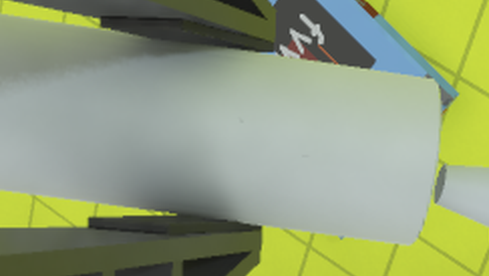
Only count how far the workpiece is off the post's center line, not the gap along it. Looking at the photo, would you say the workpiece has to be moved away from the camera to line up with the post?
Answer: Yes
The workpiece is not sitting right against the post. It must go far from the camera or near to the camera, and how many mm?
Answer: Far from the camera, by 2 mm.
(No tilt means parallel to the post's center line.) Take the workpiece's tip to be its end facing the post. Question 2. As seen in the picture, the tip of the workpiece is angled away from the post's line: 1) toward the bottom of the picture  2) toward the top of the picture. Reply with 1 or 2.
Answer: 2
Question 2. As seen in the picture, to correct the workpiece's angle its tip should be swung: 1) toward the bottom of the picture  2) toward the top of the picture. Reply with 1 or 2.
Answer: 1
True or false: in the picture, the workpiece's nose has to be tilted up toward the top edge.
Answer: False
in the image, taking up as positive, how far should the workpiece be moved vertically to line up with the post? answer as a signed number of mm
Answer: -2 mm
